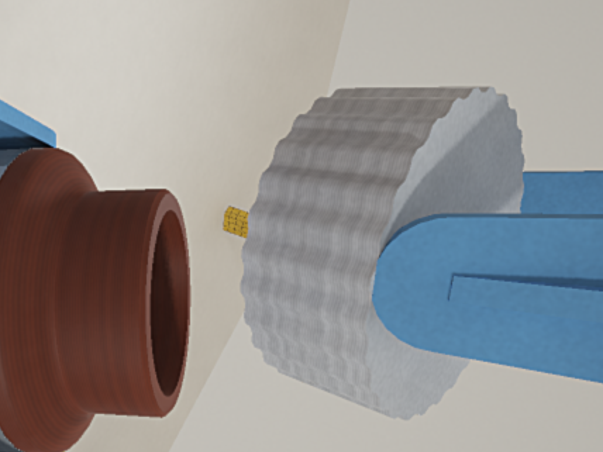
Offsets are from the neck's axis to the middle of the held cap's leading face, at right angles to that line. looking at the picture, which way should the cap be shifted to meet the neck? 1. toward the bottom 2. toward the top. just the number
1

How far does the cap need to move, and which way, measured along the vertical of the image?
11 mm toward the bottom

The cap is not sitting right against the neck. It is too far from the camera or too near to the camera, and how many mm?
Too near to the camera, by 4 mm.

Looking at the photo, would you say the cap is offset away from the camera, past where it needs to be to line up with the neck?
No

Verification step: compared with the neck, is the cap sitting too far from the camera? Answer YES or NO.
NO

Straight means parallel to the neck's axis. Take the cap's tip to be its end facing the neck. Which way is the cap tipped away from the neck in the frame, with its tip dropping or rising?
rising

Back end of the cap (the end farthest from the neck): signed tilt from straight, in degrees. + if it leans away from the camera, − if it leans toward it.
-33°

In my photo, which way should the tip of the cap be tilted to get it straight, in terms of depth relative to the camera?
Toward the camera
